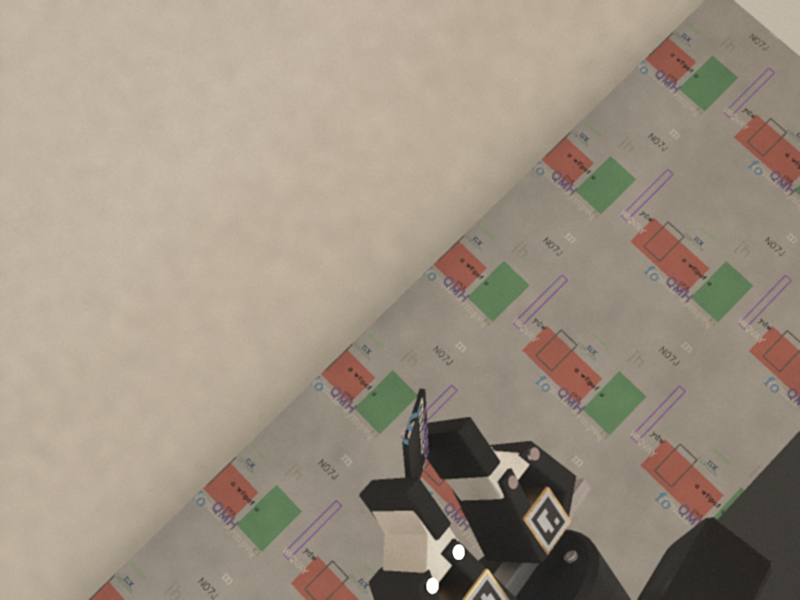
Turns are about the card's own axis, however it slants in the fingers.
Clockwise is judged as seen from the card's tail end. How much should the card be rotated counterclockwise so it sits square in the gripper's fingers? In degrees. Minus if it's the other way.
22

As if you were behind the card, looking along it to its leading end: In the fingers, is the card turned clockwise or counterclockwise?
clockwise

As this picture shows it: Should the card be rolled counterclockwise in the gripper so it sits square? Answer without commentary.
no
